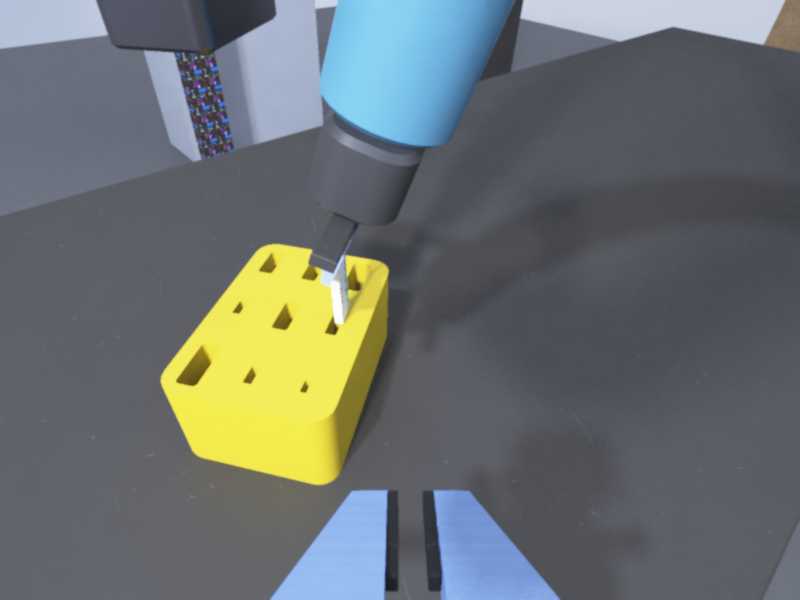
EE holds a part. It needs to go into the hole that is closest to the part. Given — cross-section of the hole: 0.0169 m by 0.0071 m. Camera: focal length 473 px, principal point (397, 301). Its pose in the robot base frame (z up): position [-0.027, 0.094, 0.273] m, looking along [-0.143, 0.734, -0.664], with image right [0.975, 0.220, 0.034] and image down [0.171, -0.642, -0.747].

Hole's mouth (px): (334, 324)
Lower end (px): (342, 315)
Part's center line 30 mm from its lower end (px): (339, 278)
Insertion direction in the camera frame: [-0.03, 0.75, 0.66]
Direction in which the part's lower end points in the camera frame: [-0.02, 0.71, 0.71]
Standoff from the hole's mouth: 1 mm
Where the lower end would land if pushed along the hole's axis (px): (342, 316)
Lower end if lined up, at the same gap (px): (334, 323)

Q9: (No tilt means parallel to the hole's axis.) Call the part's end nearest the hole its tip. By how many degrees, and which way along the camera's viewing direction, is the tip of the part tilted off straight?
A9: 3° away from the camera

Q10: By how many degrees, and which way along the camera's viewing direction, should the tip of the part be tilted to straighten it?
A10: 3° toward the camera

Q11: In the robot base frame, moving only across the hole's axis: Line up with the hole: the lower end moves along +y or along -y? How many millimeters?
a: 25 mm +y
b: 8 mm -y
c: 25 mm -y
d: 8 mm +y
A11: b

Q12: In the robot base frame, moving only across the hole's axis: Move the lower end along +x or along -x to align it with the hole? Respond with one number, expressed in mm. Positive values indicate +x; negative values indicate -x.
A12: -2

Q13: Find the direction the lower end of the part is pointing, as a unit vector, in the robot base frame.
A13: [0.00, 0.06, -1.00]

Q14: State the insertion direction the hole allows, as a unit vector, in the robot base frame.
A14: [0.00, 0.00, -1.00]

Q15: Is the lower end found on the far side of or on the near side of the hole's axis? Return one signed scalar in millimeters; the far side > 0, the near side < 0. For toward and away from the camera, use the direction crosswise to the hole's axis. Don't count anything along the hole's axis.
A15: 7
